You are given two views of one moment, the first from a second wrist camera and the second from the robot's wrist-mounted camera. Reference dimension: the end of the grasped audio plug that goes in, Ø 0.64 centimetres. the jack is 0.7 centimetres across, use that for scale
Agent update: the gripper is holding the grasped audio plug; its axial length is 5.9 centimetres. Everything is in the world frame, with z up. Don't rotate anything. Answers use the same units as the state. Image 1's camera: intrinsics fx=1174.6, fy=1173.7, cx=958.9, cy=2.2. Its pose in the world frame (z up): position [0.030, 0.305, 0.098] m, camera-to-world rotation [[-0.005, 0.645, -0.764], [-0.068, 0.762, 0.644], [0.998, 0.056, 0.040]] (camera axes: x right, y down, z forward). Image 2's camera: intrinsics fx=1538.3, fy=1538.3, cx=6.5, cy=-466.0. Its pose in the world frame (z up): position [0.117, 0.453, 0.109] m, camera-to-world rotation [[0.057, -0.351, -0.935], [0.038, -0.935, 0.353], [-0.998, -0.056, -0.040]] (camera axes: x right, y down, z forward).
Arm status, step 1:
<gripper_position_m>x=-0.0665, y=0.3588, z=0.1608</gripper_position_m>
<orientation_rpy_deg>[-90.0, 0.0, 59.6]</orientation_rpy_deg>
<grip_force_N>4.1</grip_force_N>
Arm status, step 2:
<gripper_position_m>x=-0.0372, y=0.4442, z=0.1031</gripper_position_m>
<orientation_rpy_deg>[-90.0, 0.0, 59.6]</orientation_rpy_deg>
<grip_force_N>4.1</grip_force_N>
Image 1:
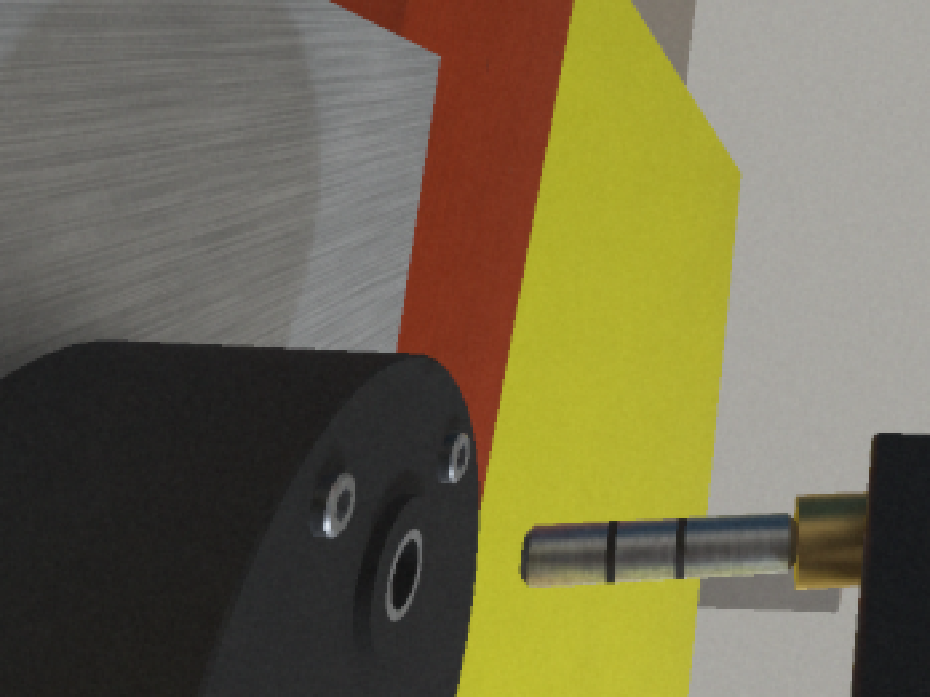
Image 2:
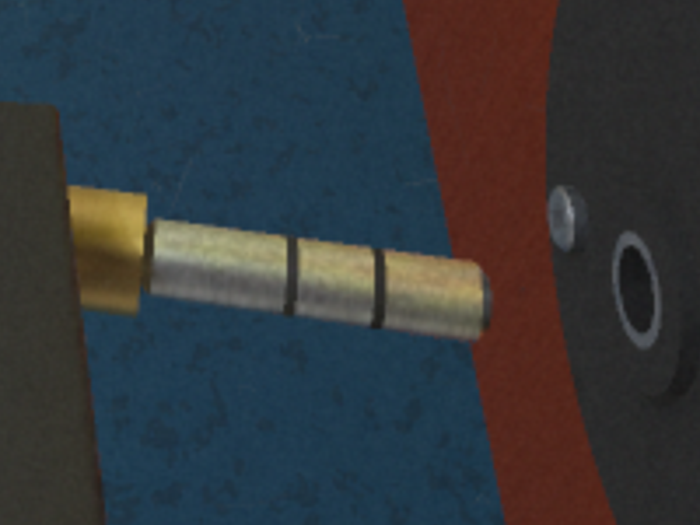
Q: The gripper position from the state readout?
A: x=-0.0372, y=0.4442, z=0.1031
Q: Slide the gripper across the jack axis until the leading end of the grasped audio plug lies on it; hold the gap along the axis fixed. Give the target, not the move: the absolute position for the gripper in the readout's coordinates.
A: x=-0.0356, y=0.4459, z=0.1031
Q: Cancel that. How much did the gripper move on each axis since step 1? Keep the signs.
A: x=0.0293, y=0.0854, z=-0.0577
